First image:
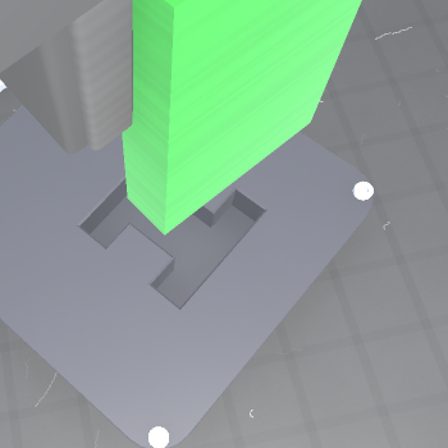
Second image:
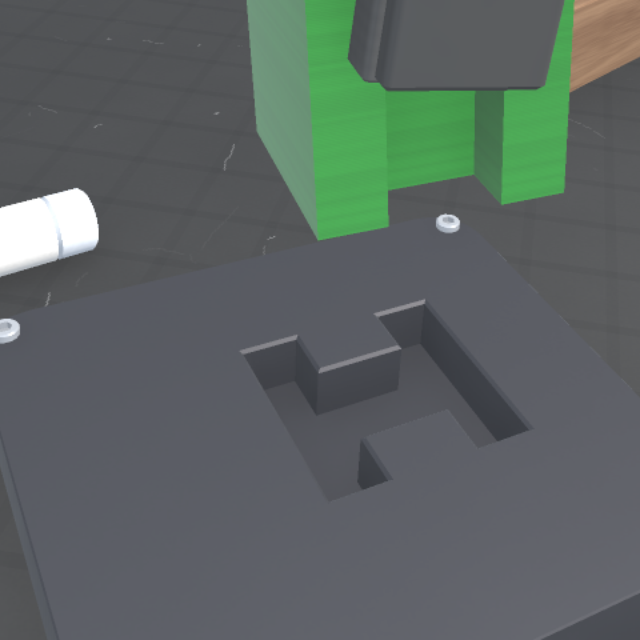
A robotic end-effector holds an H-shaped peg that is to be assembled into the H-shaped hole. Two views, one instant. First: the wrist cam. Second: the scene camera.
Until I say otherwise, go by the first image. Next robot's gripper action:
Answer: Tilt the H-shaped peg's upper end 6° closer to the camera, pivoting on its bottom. Twist it 8° counterclockwise, as seen from its upper end. Then guide it straight in.

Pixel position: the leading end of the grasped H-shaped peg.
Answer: [172, 116]

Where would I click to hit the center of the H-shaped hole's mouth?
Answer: [171, 217]

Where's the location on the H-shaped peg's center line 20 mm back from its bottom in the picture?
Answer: [177, 31]

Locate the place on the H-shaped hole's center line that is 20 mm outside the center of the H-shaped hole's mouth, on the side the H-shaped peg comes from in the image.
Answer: [171, 184]

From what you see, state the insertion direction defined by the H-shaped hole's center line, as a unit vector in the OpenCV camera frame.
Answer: [0.07, 0.30, 0.95]

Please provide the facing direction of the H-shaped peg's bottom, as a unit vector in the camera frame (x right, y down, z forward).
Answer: [0.04, 0.40, 0.92]

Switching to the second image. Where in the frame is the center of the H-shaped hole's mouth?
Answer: [382, 388]

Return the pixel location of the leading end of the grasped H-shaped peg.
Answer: [401, 160]

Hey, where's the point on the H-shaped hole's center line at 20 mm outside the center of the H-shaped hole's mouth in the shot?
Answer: [389, 300]

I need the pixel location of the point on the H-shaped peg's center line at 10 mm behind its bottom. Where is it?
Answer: [400, 103]

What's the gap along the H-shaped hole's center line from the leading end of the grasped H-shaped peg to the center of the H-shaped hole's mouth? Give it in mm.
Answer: 48.3 mm

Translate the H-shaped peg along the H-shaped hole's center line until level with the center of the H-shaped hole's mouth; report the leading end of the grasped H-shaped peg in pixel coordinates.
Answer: [382, 388]

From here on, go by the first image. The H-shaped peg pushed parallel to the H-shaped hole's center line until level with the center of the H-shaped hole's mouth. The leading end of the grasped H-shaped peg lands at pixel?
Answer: [171, 217]
